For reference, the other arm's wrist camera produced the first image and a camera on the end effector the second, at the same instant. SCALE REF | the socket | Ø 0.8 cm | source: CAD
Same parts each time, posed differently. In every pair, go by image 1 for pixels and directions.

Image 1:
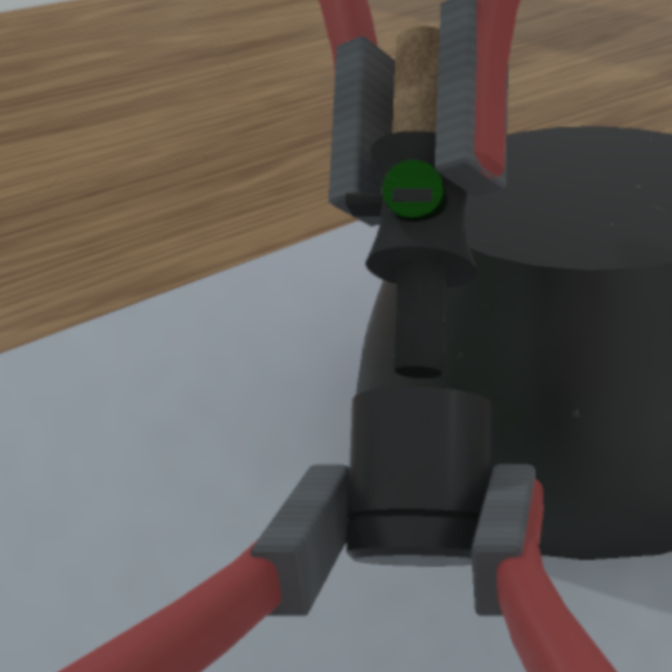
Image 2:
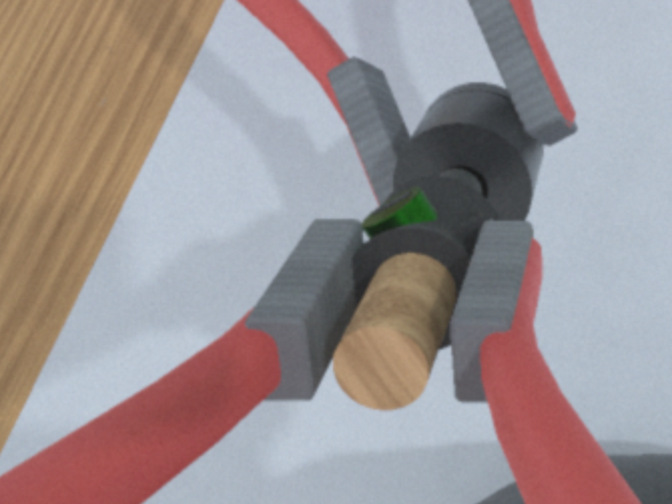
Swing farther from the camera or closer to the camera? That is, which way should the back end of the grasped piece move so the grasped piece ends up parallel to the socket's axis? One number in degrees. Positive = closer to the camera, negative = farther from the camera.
0
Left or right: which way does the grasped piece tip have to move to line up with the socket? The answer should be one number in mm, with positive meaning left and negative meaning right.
-1.0
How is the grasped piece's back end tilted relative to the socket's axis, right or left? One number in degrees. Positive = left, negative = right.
0
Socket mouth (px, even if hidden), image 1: (424, 405)

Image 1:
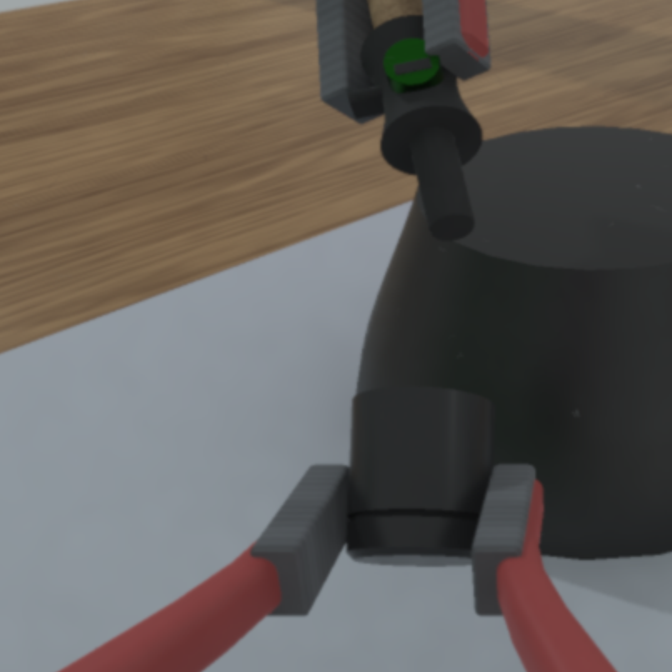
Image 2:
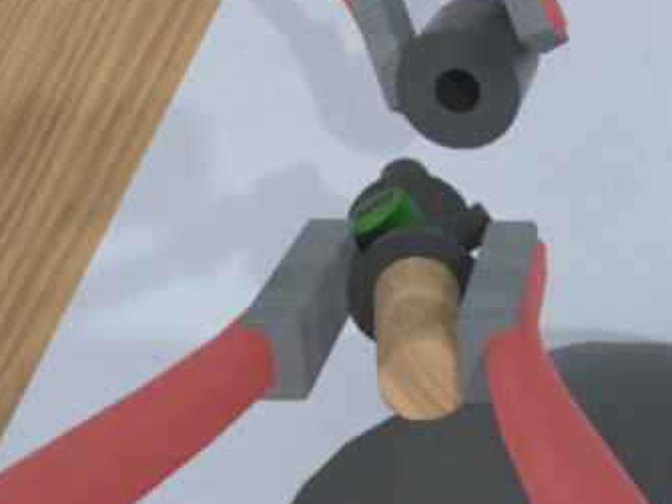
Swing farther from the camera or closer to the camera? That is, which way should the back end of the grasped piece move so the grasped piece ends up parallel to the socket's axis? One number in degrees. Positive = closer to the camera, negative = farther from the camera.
11
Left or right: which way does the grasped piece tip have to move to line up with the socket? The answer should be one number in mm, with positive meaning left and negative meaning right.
3.7
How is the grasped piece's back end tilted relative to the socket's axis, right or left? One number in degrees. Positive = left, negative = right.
13
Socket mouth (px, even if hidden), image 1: (424, 405)

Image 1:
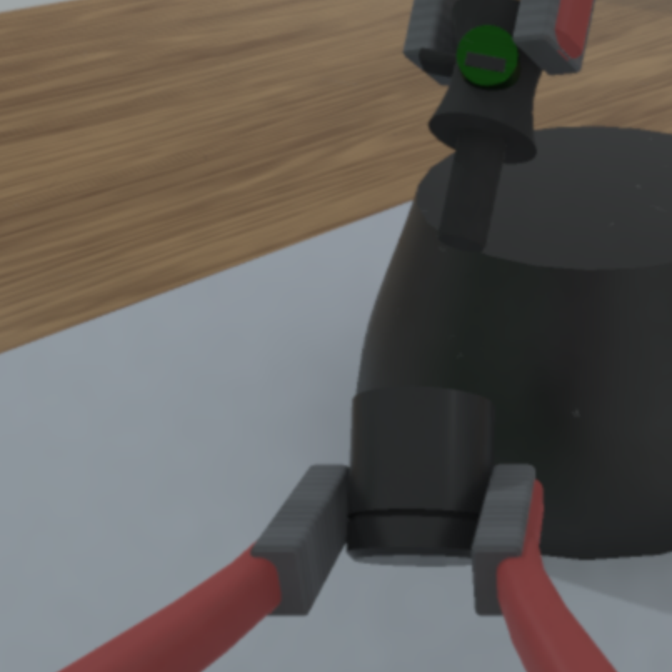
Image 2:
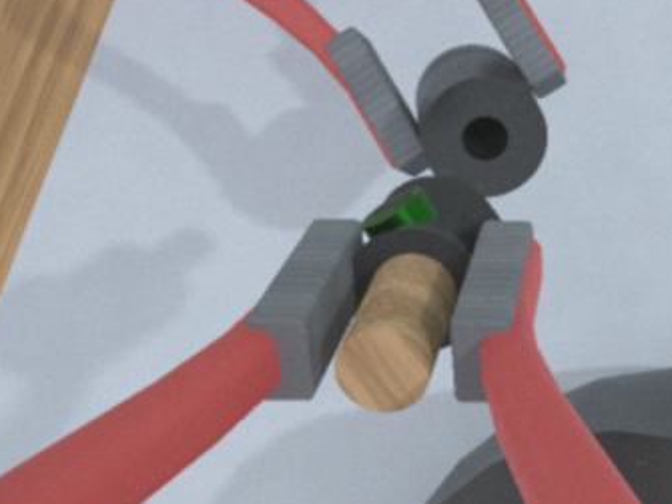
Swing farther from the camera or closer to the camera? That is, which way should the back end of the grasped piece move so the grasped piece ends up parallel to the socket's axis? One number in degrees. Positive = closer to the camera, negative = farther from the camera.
-8
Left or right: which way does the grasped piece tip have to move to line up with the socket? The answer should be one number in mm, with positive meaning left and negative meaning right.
4.9
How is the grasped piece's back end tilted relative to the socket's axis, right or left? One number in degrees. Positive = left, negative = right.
-10
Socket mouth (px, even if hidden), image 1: (424, 405)

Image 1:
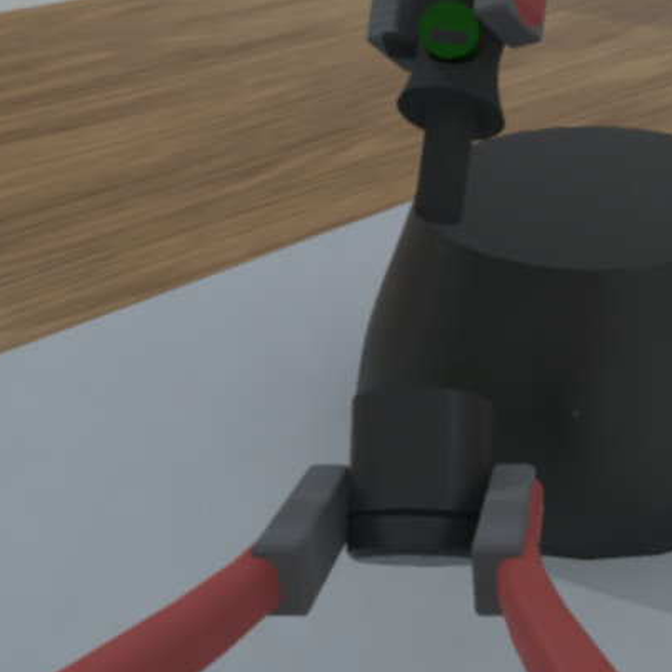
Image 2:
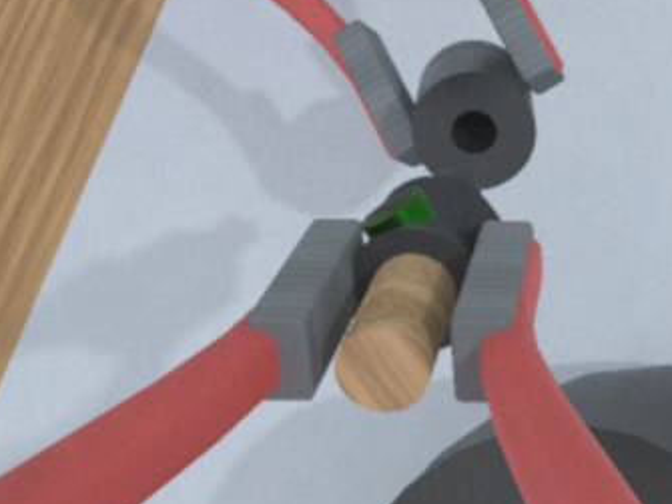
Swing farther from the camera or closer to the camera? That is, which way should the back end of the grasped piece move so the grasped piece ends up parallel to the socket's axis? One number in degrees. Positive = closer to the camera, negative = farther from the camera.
-4
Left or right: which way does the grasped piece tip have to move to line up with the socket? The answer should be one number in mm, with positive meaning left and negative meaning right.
1.3
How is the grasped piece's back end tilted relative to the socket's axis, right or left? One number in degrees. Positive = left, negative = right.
-6
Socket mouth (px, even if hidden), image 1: (424, 405)

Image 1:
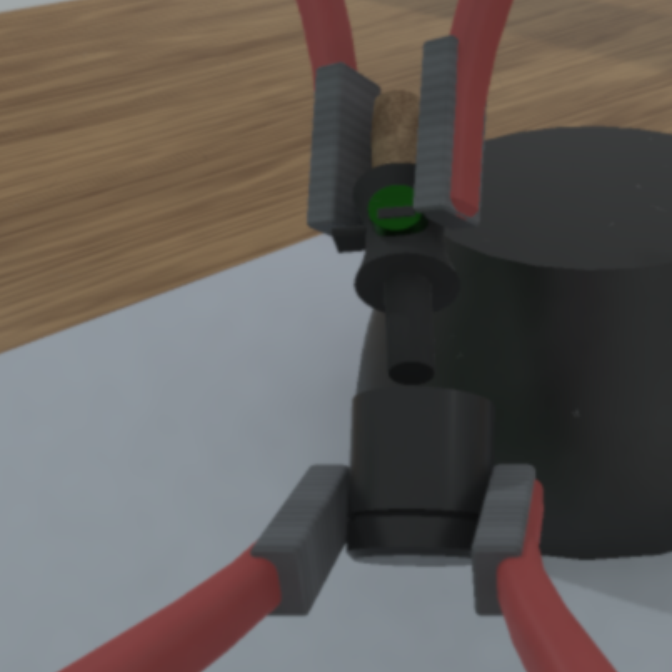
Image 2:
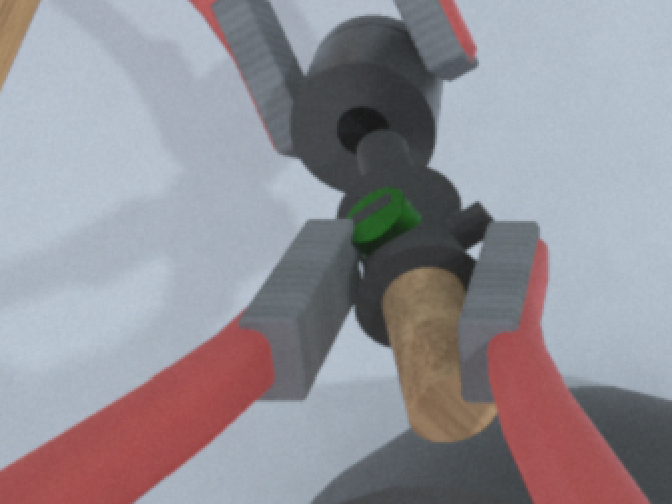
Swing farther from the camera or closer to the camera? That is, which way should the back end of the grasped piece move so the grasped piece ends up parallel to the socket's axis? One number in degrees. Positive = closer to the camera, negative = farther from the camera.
16
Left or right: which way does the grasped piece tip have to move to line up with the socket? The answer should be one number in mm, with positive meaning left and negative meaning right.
-2.1
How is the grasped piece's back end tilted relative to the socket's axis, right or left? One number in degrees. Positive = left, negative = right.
4
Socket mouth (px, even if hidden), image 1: (424, 405)

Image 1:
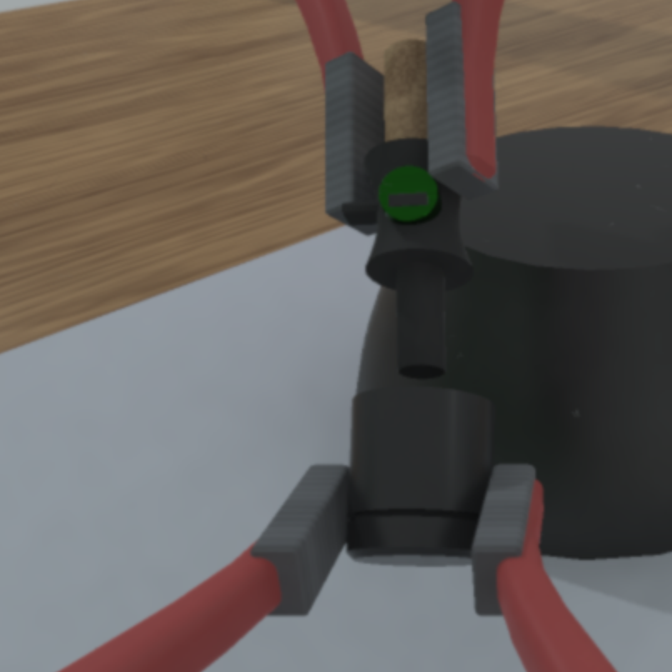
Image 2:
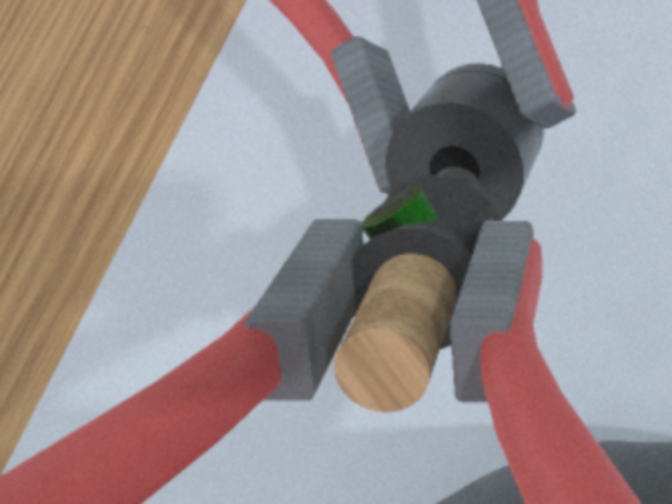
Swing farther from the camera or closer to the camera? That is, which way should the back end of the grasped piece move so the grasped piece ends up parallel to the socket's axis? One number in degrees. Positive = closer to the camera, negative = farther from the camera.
2
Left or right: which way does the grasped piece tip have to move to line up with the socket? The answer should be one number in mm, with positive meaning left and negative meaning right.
-0.5
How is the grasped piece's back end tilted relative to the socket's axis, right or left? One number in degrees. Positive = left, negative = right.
3
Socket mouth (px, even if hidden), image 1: (424, 405)
